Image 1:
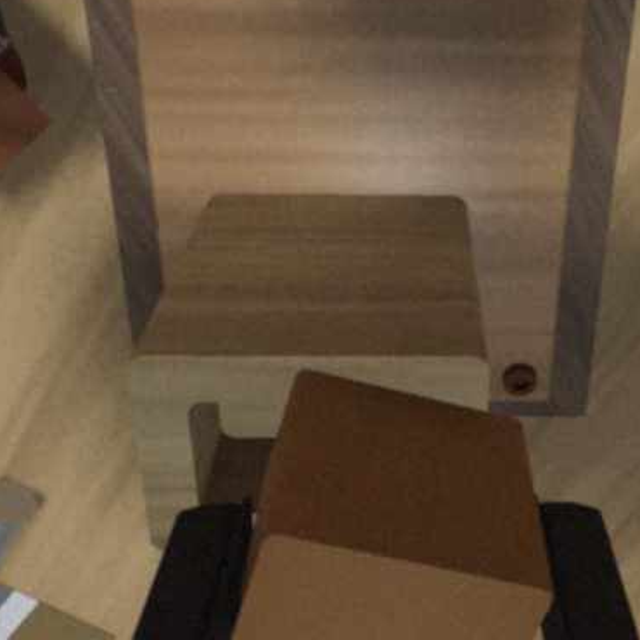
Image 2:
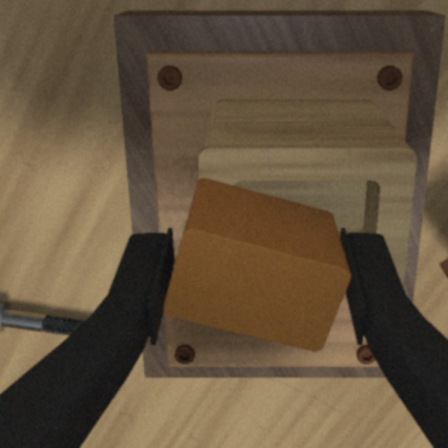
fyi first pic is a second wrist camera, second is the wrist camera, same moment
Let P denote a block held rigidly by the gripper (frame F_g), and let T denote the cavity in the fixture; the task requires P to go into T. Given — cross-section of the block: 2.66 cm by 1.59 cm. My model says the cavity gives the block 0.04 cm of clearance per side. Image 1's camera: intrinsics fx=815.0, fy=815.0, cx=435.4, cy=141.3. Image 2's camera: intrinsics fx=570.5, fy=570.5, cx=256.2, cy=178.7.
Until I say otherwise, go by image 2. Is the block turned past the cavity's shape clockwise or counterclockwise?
clockwise
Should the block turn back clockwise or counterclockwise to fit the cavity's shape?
counterclockwise
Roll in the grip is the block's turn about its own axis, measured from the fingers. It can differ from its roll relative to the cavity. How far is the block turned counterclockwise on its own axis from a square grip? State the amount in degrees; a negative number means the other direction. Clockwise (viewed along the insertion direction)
-16
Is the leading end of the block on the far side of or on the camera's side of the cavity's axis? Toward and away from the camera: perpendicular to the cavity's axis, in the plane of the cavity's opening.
far side
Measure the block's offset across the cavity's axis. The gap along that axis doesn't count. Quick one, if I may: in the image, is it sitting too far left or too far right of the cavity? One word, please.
left
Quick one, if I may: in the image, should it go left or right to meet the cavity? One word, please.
right
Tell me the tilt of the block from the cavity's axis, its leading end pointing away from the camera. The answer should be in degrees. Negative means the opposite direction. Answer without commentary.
0
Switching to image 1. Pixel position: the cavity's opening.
(312, 459)
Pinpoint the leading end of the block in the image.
(394, 446)
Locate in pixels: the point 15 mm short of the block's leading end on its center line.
(391, 558)
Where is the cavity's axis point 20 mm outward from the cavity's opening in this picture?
(289, 619)
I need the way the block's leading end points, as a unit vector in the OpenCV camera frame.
[-0.03, -0.38, 0.92]
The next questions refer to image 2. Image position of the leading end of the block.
(256, 231)
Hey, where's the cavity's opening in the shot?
(305, 221)
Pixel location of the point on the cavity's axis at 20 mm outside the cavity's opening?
(315, 275)
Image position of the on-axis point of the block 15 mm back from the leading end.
(256, 271)
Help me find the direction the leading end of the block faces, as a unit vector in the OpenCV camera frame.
[0.00, -0.36, 0.93]
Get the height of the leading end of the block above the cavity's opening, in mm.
0
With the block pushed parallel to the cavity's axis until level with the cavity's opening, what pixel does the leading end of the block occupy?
(256, 231)
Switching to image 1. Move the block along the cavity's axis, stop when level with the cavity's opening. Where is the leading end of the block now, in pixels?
(394, 446)
